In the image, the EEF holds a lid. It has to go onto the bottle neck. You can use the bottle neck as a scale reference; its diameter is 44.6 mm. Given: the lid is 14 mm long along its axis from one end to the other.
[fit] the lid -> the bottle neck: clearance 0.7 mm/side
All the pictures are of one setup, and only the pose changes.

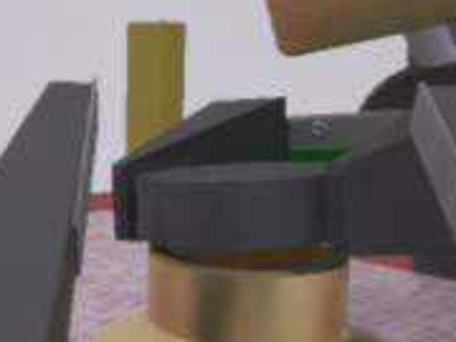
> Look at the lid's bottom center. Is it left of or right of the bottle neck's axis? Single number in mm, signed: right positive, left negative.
0
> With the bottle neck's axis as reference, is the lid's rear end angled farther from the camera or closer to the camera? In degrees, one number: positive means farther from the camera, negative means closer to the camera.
3
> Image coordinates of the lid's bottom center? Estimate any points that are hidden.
[247, 231]
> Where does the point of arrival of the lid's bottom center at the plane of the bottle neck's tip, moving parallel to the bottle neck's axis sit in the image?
[247, 247]

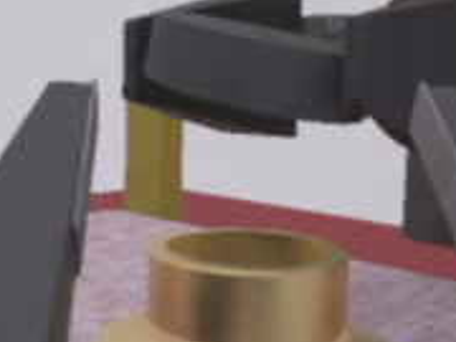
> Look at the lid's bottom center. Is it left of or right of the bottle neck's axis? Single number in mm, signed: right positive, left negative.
0
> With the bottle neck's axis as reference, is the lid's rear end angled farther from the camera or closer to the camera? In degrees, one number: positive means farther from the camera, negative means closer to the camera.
-6
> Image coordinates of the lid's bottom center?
[252, 94]
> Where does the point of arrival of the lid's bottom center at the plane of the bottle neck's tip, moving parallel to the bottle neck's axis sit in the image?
[247, 247]

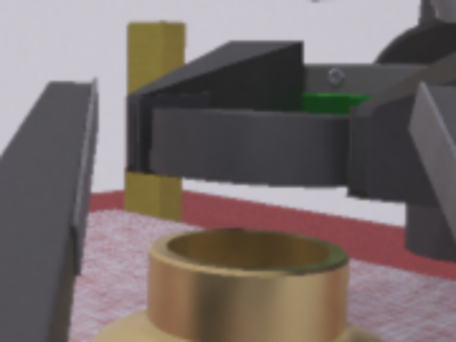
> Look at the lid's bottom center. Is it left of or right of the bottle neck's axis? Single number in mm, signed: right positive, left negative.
3
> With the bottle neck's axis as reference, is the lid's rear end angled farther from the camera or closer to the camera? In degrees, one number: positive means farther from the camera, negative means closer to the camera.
2
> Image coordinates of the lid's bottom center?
[261, 174]
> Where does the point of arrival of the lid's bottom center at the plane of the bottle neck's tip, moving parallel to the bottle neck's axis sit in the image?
[258, 249]

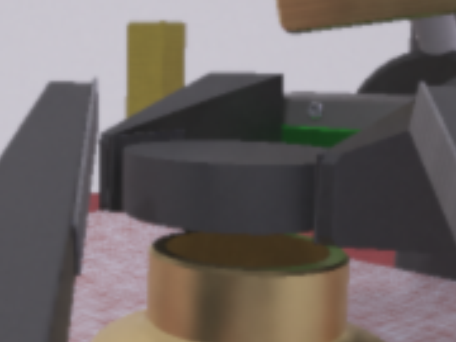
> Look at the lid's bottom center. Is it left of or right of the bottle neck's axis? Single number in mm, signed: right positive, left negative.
-3
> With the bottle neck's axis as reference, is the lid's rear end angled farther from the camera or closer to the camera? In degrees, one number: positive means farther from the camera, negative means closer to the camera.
0
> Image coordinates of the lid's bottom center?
[233, 212]
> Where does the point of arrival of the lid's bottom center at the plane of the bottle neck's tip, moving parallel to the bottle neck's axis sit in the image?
[232, 249]

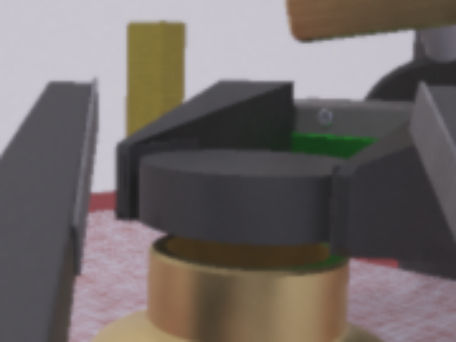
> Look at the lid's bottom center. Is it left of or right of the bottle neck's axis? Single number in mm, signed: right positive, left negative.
0
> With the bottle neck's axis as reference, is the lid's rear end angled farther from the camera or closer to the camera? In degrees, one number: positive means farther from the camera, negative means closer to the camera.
0
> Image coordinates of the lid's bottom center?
[248, 221]
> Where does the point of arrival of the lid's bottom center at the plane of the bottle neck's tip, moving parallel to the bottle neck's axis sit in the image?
[247, 247]

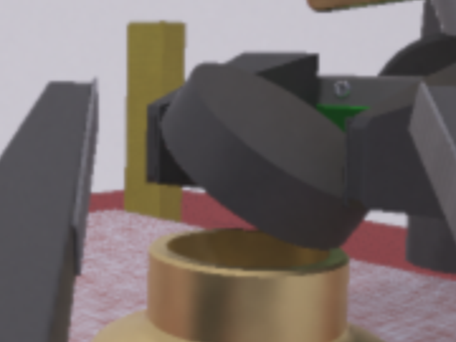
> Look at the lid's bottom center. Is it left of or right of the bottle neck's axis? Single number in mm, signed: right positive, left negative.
1
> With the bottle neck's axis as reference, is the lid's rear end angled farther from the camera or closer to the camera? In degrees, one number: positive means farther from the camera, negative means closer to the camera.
-18
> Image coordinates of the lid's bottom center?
[254, 174]
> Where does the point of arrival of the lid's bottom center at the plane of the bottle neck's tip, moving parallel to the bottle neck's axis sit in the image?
[252, 245]

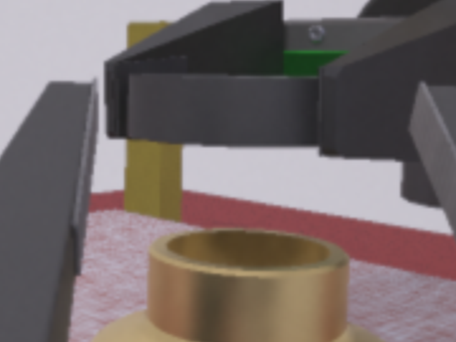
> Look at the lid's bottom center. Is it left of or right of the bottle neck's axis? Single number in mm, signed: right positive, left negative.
-3
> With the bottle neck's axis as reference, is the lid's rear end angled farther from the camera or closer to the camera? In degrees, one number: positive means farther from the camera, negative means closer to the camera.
0
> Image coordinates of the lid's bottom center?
[237, 137]
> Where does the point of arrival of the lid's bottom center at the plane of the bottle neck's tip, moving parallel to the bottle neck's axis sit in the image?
[233, 244]

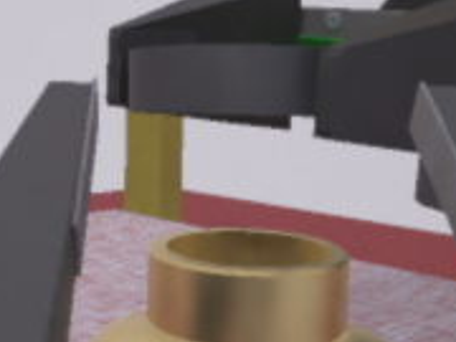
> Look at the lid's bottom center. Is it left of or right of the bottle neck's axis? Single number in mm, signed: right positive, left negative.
-3
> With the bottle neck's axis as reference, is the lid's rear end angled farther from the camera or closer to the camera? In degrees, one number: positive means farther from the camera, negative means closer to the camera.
3
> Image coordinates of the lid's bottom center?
[239, 115]
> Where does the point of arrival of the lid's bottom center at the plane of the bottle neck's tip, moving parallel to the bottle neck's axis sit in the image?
[235, 246]
